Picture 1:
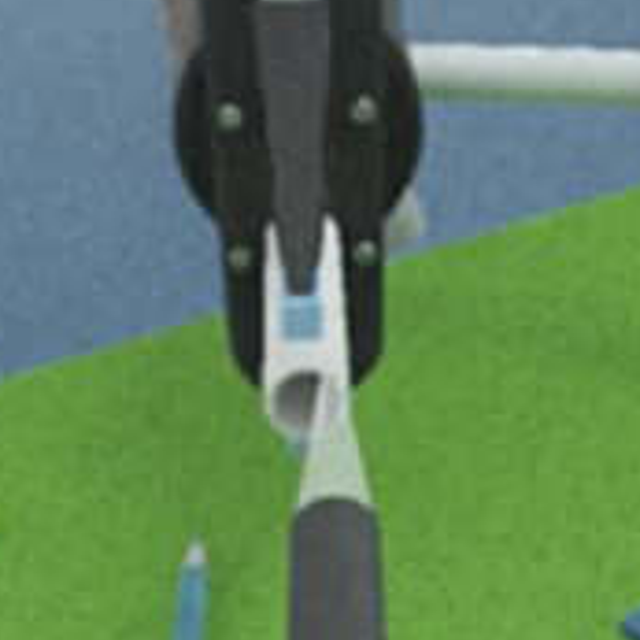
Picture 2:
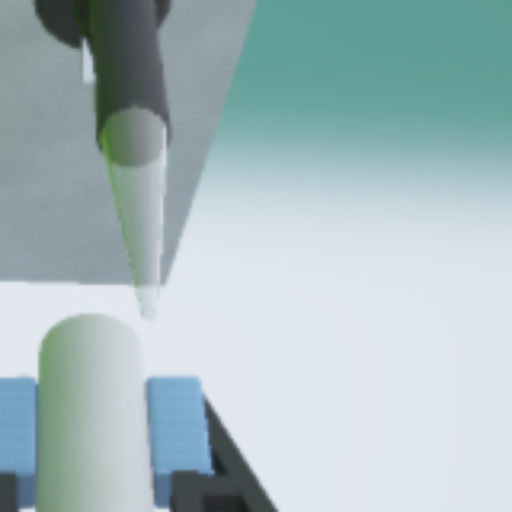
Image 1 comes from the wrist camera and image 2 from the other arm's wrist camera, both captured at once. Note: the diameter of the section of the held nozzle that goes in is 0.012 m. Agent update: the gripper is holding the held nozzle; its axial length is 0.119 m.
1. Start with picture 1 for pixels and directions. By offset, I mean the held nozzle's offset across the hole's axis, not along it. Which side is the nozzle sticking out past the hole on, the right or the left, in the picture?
right
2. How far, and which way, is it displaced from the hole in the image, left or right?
4.6 mm right
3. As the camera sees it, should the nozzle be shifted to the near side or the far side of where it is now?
the far side
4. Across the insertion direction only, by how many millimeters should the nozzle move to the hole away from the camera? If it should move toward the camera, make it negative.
+8.7 mm
